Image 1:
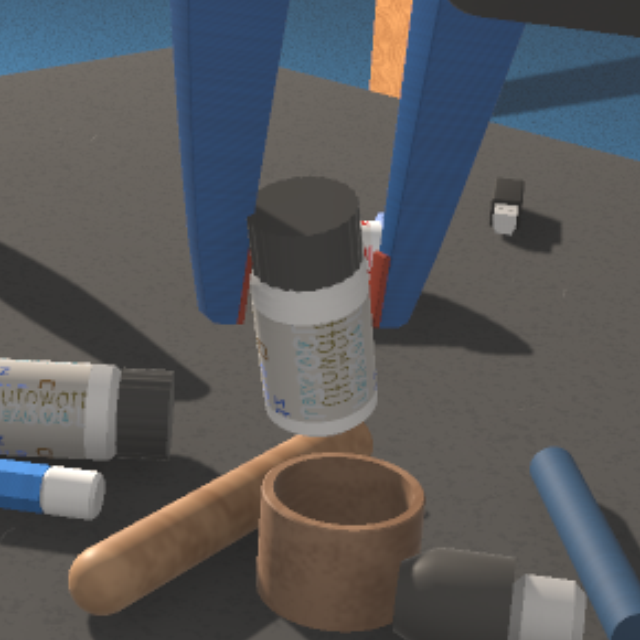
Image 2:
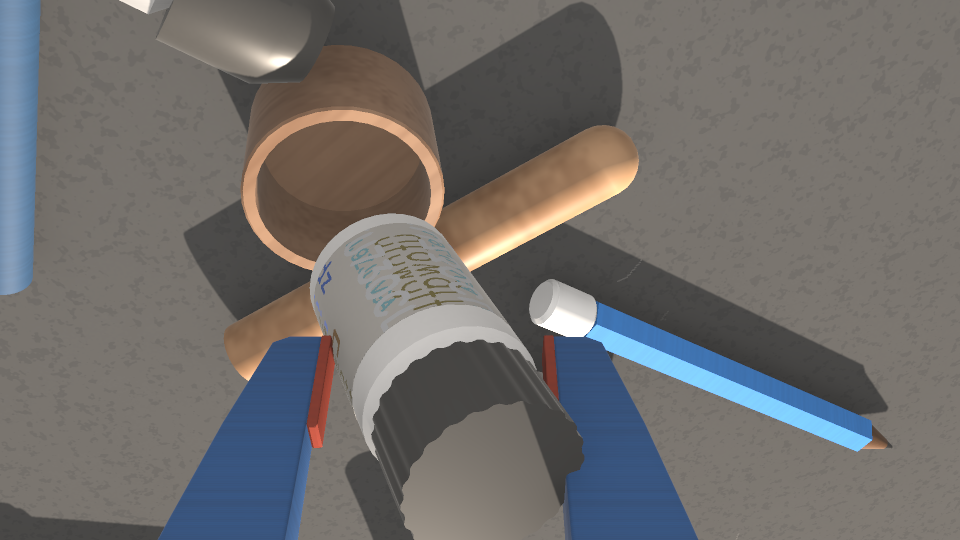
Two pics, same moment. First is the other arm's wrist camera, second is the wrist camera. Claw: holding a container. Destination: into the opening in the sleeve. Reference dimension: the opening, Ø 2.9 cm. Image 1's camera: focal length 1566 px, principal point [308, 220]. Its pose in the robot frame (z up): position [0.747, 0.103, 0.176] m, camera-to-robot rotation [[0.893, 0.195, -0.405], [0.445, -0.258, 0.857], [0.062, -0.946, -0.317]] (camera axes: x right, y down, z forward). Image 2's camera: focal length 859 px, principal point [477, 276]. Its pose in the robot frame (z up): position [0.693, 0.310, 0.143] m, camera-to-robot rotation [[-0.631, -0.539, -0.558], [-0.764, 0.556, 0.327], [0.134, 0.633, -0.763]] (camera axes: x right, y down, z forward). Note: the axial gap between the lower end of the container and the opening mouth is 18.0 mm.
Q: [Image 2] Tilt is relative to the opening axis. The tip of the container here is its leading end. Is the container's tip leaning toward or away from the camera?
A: It's leaning away from the camera.
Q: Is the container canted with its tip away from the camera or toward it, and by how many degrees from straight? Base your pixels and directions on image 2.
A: Tip away from the camera, 9.5°
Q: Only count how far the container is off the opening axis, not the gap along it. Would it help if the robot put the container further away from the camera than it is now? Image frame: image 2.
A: No
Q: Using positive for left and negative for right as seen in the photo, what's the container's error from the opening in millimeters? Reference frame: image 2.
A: -5 mm
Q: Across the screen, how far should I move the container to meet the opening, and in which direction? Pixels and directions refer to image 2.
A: 5 mm to the left
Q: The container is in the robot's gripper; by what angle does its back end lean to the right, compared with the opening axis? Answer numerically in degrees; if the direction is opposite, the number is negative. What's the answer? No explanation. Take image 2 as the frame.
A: +12.7
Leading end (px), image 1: [322, 407]
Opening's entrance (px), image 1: [343, 489]
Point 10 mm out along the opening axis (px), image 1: [347, 445]
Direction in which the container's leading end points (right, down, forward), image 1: [0.08, 0.85, 0.53]
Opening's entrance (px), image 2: [344, 197]
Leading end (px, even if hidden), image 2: [380, 275]
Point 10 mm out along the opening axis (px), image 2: [345, 233]
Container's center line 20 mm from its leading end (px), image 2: [419, 345]
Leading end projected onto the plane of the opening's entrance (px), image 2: [375, 207]
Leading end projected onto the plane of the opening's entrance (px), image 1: [316, 487]
